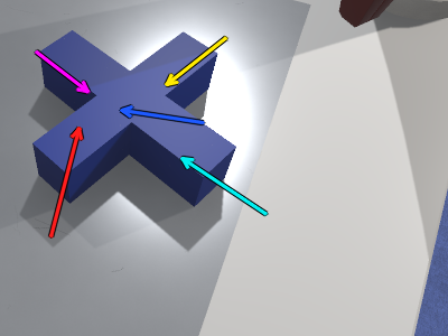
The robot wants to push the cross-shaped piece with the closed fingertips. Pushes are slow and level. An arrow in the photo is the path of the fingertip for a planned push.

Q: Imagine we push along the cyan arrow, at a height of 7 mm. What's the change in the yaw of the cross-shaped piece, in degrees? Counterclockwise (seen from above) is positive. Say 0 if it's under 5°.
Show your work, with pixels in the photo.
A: The push goes from [265, 213] to [182, 158].
In the photo, it goes mostly left.
The center of mass is at [129, 113]. Projected to the push's height, it's at [128, 122].
The push's line passes through the center of mass.
Pushing left, through the center of mass, slides it with almost no turn.
Answer: 0
